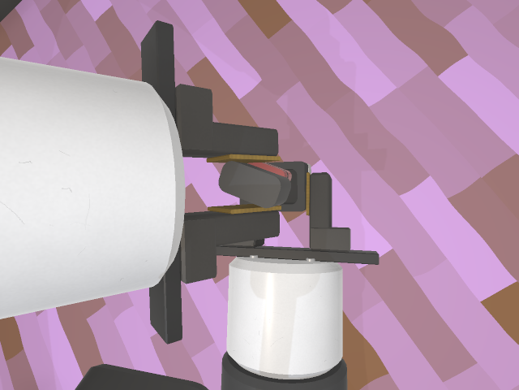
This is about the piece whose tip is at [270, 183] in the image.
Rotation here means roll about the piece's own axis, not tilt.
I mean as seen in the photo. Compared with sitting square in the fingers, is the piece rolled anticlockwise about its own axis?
No
